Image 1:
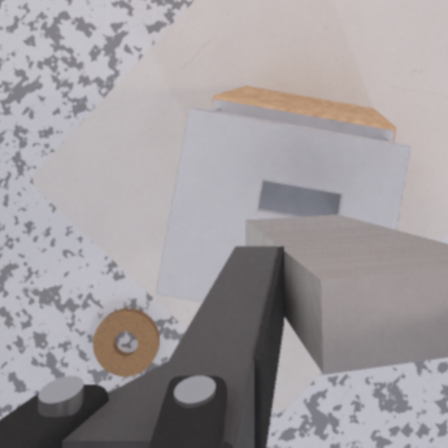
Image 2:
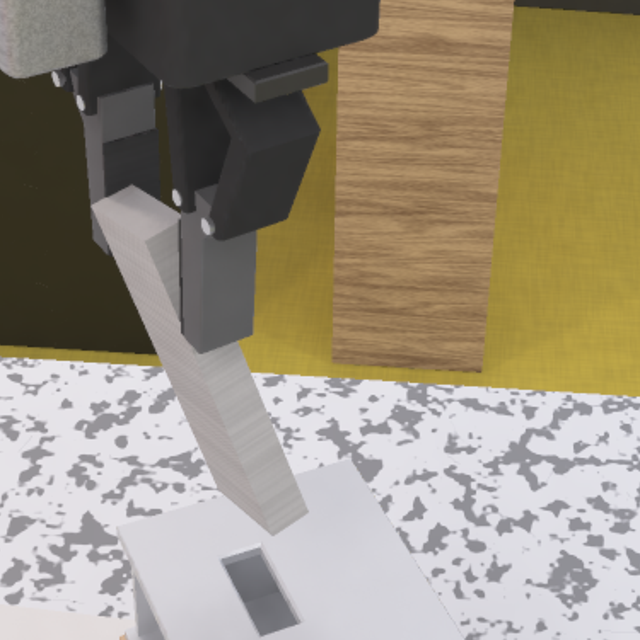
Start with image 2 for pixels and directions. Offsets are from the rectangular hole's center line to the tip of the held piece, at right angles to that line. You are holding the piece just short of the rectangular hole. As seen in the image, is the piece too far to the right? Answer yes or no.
Yes
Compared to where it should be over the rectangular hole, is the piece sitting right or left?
right
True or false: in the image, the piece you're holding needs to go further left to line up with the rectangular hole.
True
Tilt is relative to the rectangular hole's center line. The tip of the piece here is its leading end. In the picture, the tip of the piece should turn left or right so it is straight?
left
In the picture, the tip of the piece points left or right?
right
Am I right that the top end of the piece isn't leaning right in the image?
Yes
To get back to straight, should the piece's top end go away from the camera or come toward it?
Toward
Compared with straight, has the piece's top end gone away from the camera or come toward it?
Away
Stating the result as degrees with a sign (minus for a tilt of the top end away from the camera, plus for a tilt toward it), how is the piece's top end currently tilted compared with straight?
-7°
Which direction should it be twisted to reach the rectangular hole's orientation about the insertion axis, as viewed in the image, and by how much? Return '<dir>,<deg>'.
clockwise,10
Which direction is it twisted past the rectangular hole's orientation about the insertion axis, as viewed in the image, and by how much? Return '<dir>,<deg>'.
counterclockwise,10
